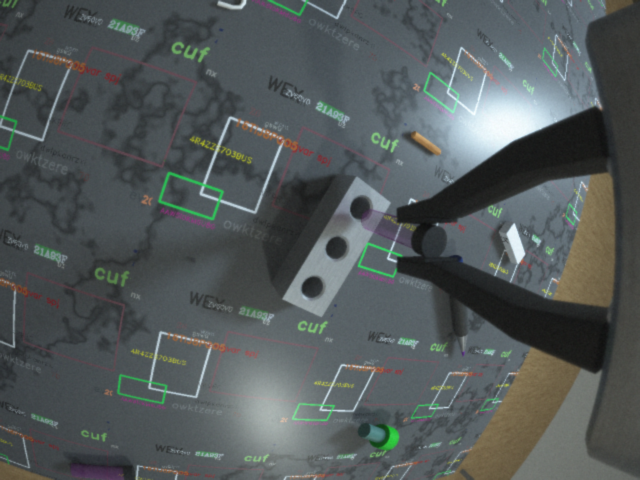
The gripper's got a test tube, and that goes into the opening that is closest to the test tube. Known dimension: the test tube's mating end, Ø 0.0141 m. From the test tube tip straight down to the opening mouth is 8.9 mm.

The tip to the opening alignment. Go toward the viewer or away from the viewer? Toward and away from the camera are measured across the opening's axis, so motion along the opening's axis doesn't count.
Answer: Toward
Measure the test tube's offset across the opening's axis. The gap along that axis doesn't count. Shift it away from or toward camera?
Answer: Toward
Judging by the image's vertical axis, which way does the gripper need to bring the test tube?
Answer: Up
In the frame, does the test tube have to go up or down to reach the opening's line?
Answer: It has to go up in the frame.
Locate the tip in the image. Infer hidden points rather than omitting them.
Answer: (369, 219)
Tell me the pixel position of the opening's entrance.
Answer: (361, 208)
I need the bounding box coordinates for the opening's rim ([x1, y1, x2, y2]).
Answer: [350, 197, 371, 220]
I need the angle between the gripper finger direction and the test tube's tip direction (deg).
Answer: 14°
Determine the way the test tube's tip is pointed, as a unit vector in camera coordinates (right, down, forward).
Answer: [-0.38, -0.23, 0.90]
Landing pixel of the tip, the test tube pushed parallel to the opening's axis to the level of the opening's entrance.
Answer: (363, 217)
